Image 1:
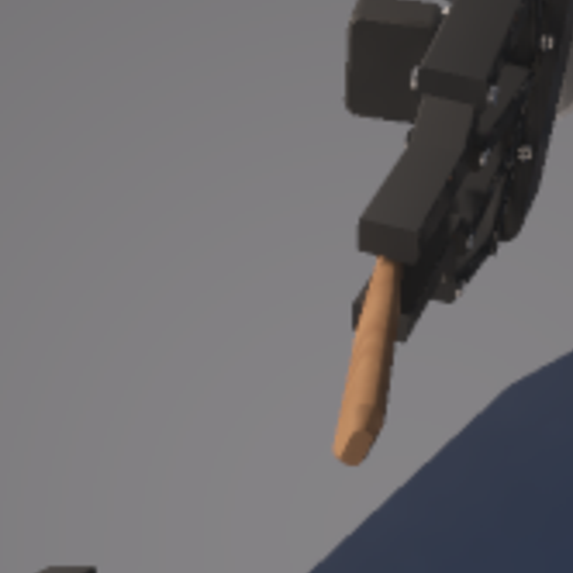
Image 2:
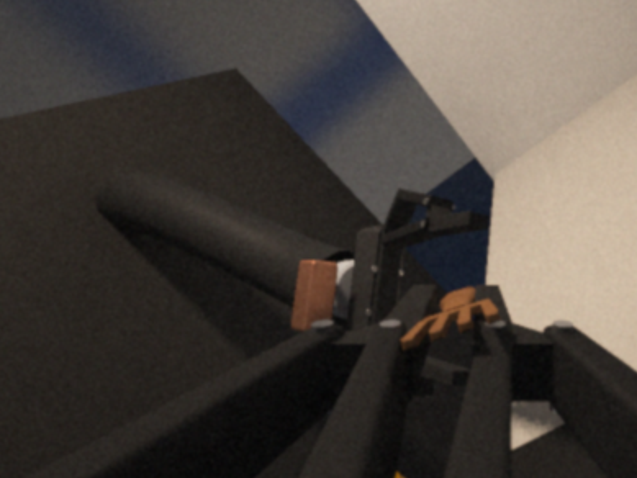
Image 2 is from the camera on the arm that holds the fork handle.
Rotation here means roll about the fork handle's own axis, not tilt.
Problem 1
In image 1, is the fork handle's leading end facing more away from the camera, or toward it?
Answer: toward
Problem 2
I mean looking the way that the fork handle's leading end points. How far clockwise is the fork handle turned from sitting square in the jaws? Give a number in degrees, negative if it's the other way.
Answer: -17
